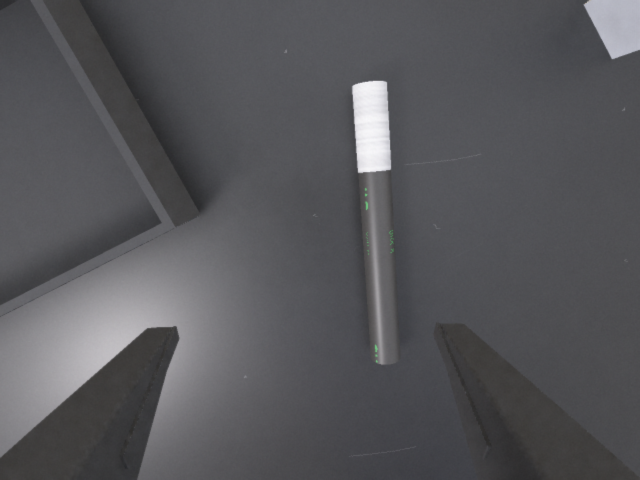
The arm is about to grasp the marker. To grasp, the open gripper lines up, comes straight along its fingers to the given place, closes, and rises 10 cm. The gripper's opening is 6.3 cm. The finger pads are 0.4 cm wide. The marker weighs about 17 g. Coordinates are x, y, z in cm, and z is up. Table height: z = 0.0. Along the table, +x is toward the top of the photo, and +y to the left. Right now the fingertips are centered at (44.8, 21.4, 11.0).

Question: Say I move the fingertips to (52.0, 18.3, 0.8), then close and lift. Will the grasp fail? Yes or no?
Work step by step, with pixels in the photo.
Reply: Open fingertips: (305, 94) and (437, 95)
Their height above the table: 0.8 cm
Way in: clear.
The fingers overlap it by 0.9 cm from their tips.
Width at the pads: 1.5 cm
Once gripped, the pads press on it about 5° from head-on.
Weight: about 17 g
Center of mass: (378, 229)
The pads can hold that.
Answer: No

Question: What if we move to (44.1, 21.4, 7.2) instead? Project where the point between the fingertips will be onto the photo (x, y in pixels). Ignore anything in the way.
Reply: (307, 303)

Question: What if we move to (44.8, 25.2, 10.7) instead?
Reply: (155, 328)

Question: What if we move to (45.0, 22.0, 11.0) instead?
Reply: (280, 323)
